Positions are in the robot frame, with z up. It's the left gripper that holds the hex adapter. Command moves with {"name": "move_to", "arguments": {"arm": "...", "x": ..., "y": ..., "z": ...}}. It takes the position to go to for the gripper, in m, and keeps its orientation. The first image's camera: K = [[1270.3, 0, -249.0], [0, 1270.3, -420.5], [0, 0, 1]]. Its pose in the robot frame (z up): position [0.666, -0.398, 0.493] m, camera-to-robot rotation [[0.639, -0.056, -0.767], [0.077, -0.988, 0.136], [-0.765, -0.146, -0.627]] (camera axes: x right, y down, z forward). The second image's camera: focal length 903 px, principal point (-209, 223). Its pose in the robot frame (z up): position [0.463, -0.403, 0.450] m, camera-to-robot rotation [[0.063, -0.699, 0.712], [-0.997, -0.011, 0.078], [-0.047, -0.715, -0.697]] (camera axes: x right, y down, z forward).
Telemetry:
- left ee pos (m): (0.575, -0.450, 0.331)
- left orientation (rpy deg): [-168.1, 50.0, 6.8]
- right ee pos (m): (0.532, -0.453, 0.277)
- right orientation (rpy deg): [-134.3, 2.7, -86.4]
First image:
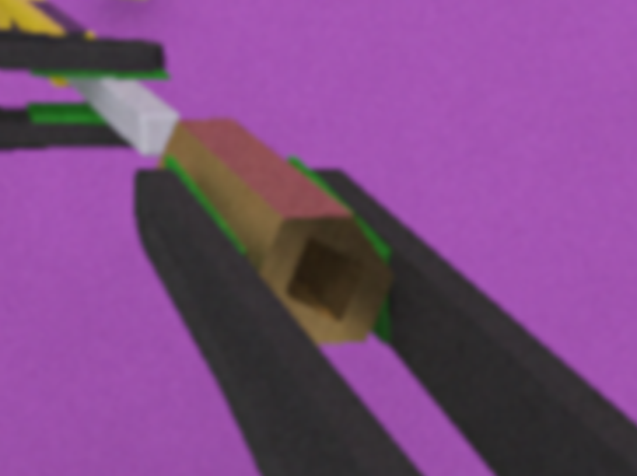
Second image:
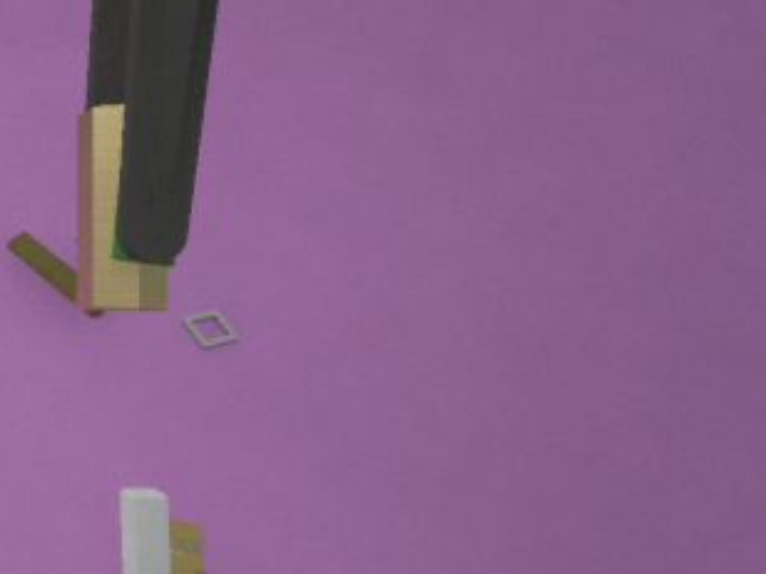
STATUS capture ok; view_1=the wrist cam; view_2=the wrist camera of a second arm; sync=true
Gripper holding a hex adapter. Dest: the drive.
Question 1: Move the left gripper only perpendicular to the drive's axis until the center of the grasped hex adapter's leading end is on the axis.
{"name": "move_to", "arguments": {"arm": "left", "x": 0.578, "y": -0.454, "z": 0.328}}

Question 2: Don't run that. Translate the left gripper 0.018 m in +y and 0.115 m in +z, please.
{"name": "move_to", "arguments": {"arm": "left", "x": 0.575, "y": -0.432, "z": 0.446}}
